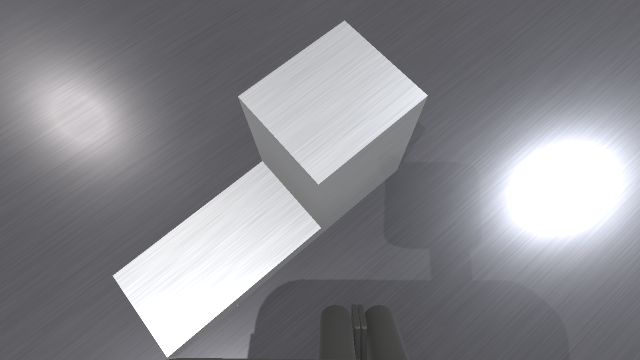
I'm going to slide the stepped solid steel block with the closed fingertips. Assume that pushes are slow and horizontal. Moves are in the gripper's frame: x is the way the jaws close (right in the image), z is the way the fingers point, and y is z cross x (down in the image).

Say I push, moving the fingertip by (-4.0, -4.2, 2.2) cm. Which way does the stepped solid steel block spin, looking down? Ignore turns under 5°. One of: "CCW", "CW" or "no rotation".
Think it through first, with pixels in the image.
The push goes from (356, 328) to (252, 199).
In the image, it goes mostly up.
The center of mass is at (306, 165). Projected to the push's height, it's at (308, 181).
The push's line passes left of the center of mass.
Pushing up, left of the center of mass, turns it clockwise.
Answer: CW
